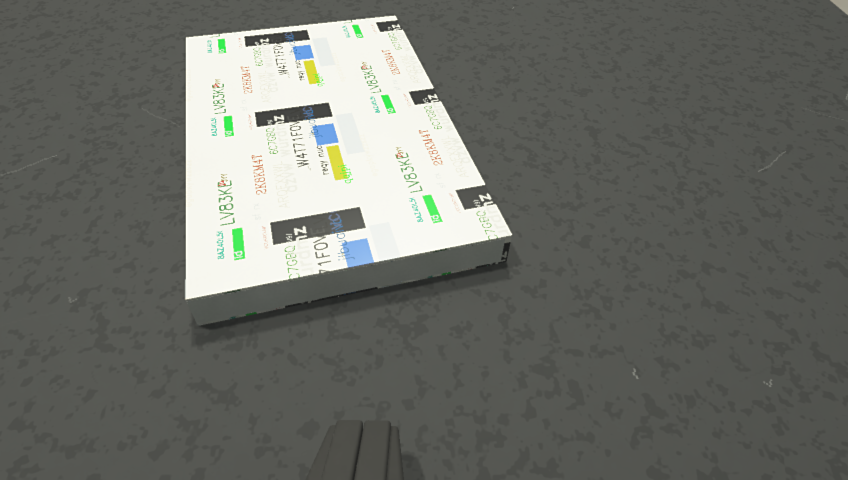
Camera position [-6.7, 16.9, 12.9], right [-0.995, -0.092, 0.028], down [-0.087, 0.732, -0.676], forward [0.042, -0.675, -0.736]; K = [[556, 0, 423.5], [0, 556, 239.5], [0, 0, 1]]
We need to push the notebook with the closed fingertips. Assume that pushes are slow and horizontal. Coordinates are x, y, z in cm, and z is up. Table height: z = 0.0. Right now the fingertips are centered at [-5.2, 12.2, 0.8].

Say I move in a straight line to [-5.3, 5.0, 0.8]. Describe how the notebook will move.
It slides, and turns counterclockwise by about 5° (seen from above).

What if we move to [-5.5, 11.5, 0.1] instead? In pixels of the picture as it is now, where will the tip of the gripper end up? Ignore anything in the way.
[380, 431]
